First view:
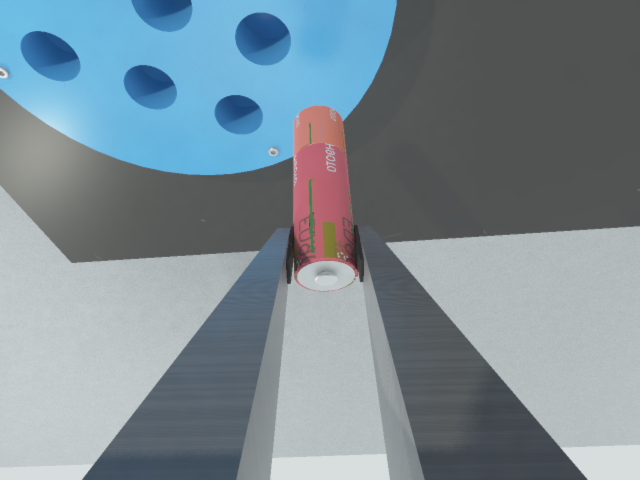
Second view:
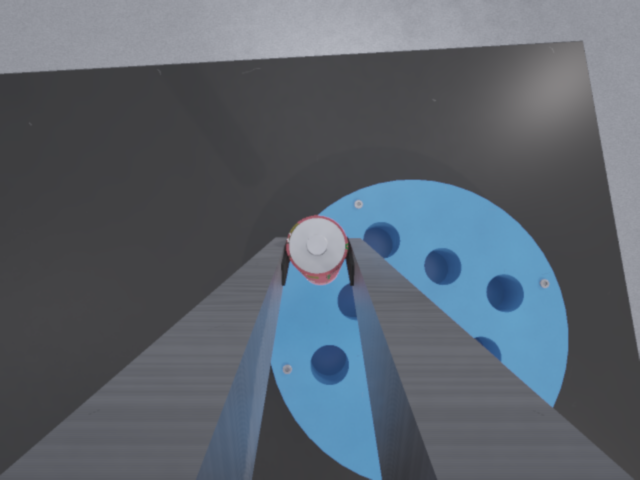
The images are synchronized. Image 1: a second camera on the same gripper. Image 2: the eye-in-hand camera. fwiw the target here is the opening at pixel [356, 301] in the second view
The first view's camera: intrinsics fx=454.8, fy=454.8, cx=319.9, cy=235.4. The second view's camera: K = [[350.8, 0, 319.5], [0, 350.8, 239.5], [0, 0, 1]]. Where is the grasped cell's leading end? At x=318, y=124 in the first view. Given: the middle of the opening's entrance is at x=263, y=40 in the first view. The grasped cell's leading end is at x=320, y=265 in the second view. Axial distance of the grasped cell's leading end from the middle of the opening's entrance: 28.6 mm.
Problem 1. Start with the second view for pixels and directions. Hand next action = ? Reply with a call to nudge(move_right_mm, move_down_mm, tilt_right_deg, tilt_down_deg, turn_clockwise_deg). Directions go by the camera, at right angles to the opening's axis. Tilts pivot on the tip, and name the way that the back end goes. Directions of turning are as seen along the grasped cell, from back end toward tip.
nudge(20.0, 17.7, 1, 2, 0)
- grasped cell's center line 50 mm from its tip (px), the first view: x=323, y=234
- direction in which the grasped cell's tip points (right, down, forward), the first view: [-0.04, -0.81, 0.59]
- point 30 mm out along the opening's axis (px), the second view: x=363, y=303
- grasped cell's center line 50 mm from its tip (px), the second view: x=318, y=252
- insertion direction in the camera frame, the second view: [-0.01, 0.13, 0.99]
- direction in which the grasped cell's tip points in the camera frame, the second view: [0.02, 0.17, 0.99]
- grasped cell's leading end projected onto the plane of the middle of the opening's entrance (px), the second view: x=320, y=268
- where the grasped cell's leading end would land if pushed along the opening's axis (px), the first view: x=317, y=80
